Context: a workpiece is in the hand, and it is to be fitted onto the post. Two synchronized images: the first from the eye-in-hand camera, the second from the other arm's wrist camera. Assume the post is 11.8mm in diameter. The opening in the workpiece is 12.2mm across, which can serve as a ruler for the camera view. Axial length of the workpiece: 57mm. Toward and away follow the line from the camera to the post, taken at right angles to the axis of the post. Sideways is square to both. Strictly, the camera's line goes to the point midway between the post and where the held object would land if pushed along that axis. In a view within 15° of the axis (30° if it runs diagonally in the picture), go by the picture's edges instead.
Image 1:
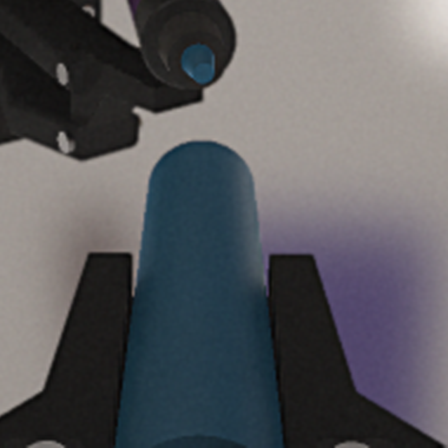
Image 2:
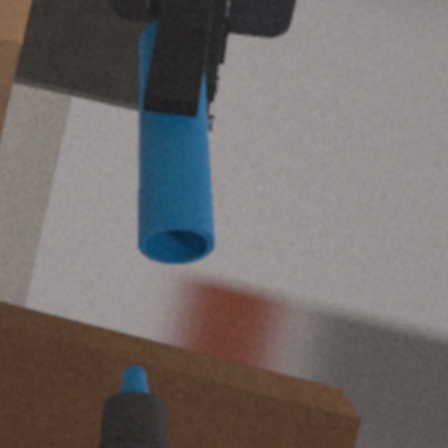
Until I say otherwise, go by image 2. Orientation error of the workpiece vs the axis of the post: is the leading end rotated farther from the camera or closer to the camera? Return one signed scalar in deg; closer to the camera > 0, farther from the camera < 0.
-8.9
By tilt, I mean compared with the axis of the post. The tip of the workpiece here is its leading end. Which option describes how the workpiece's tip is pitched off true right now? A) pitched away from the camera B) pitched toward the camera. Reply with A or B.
A
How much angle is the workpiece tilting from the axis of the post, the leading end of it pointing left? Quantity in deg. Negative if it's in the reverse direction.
1.0
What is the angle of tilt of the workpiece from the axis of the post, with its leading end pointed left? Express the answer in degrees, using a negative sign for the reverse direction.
1.0
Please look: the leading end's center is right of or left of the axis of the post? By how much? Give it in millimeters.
Right, 8 mm
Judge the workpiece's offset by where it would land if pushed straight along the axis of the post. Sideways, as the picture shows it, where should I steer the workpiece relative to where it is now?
Further left
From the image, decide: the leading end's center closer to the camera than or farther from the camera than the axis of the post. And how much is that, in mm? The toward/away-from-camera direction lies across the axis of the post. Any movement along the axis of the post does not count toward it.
Closer, 4 mm
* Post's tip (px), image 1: [203, 73]
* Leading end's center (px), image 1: [201, 189]
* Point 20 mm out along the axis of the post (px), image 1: [224, 119]
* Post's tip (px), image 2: [134, 371]
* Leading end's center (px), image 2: [176, 246]
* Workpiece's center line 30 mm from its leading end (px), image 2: [173, 128]
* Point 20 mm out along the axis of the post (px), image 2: [134, 278]
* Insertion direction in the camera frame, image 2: [0.00, 0.71, -0.70]
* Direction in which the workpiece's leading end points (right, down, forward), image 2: [-0.01, 0.81, -0.59]
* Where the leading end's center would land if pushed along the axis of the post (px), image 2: [182, 358]
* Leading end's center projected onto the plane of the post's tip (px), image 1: [178, 122]
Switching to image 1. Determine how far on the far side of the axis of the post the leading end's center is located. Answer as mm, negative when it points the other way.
6
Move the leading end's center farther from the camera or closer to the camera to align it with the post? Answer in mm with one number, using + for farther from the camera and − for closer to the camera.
-6
